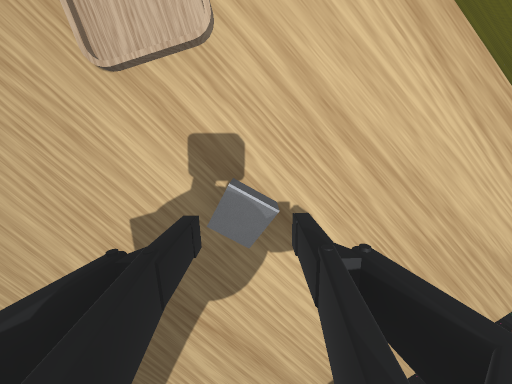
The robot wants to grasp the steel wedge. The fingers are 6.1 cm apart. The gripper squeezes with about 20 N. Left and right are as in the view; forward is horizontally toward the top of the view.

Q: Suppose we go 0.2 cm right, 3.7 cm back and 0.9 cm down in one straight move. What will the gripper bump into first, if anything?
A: Nothing
